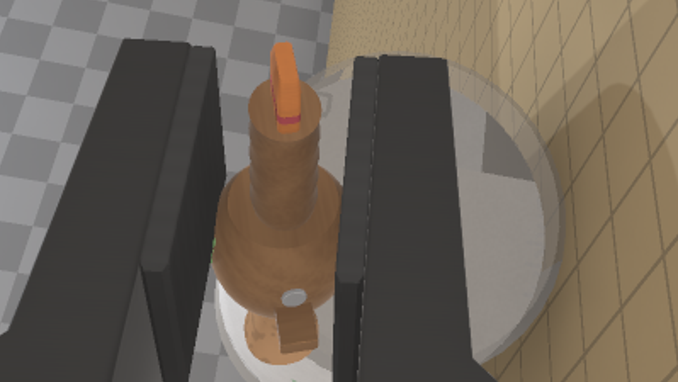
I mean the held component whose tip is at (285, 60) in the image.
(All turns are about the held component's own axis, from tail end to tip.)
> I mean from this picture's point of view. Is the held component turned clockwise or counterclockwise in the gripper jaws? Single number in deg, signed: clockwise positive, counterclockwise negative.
-14
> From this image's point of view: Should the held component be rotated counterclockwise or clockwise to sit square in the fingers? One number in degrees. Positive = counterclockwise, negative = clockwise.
-14
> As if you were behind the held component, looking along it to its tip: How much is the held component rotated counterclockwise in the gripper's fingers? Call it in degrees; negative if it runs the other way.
-14
